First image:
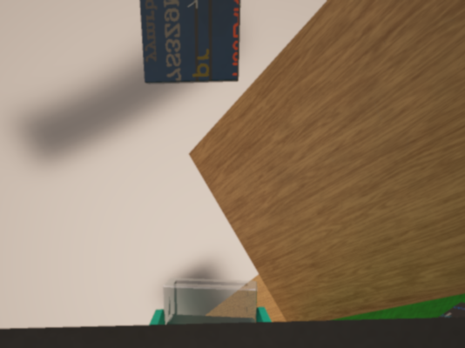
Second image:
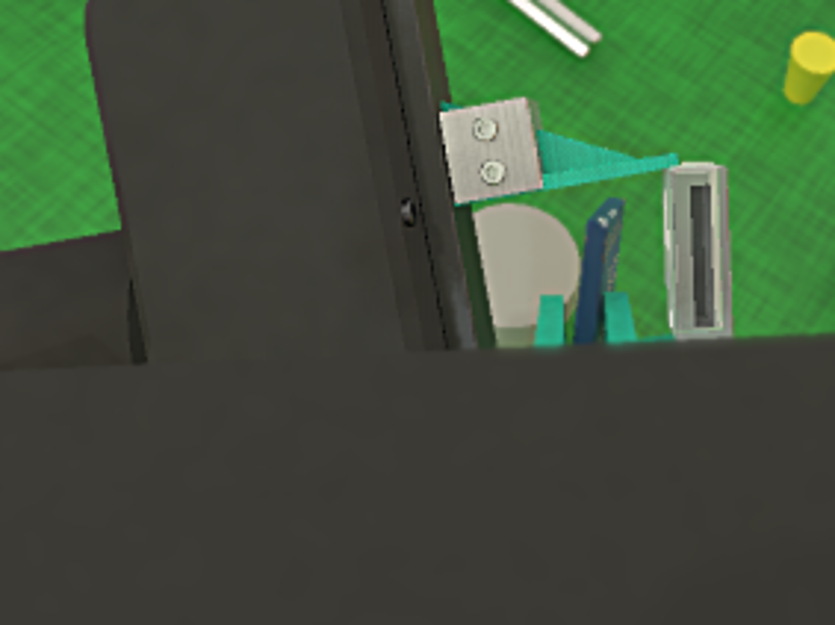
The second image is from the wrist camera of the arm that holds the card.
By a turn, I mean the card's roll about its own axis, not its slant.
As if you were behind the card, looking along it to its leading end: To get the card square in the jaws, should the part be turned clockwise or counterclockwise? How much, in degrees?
9 degrees counterclockwise
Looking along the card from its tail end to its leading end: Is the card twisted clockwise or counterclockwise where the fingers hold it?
clockwise
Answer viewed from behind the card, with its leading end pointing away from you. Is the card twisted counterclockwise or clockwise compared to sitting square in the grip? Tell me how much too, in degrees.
9 degrees clockwise
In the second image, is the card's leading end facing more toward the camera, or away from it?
away
